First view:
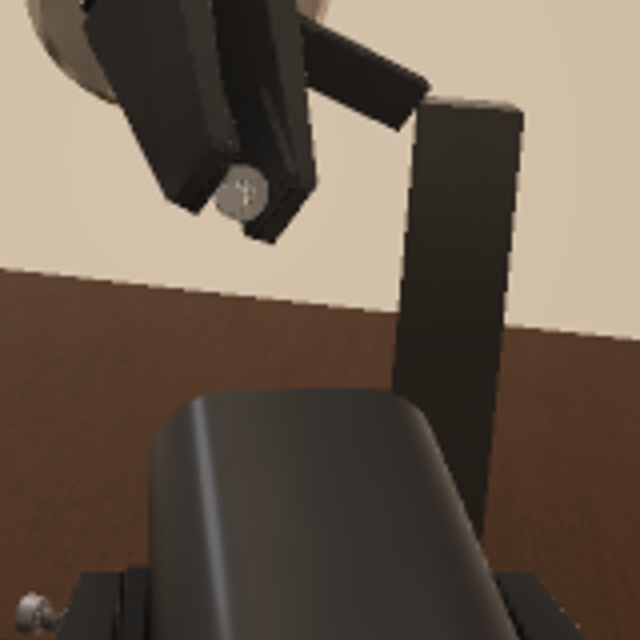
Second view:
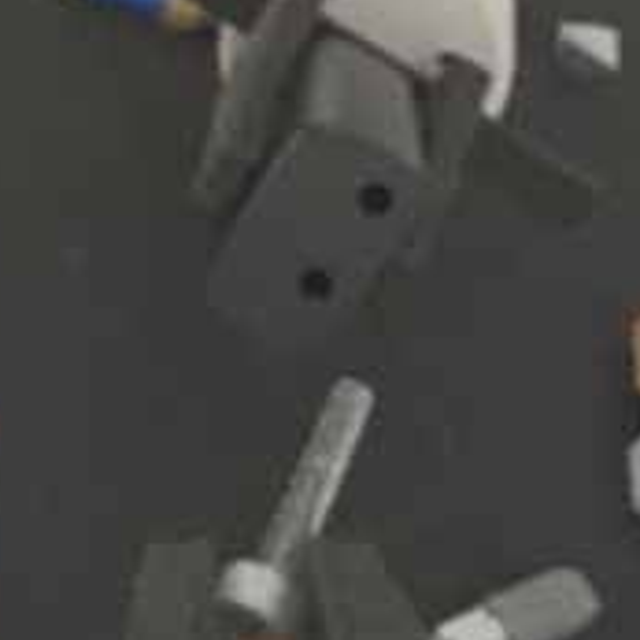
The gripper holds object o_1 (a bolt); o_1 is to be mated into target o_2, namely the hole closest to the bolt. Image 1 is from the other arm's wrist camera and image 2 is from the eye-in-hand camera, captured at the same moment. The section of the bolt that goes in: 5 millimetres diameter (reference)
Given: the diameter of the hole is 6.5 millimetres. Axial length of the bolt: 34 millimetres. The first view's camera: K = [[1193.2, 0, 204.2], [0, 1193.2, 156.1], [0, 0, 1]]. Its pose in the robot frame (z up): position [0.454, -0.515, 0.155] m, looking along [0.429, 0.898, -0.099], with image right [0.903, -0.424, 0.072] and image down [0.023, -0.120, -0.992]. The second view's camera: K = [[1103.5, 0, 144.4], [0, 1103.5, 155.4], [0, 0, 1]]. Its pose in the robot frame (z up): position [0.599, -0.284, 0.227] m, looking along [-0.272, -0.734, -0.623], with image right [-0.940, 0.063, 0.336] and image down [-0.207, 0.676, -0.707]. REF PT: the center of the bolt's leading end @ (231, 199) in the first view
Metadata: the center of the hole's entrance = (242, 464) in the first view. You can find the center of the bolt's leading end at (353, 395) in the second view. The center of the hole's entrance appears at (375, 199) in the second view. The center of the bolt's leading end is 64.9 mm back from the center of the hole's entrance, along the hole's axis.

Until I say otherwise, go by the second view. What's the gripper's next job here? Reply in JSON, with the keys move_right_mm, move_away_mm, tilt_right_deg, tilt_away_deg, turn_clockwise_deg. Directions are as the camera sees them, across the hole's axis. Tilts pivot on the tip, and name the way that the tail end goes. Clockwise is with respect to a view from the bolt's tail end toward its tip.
{"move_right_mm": 4.0, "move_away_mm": 2.1, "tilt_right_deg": 18, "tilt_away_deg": -14, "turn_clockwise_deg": 0}
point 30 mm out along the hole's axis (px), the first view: (218, 312)
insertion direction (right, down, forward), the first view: [0.06, 0.36, -0.93]
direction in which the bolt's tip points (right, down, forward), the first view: [-0.08, 0.00, -1.00]
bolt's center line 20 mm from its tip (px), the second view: (296, 524)
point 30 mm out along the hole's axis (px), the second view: (379, 278)
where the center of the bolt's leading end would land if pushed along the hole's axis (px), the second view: (351, 189)
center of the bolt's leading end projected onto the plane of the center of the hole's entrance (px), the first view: (288, 467)

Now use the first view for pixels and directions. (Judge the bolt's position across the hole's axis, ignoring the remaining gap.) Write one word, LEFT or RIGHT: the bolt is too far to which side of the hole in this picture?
RIGHT

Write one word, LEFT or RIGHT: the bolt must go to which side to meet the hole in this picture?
LEFT
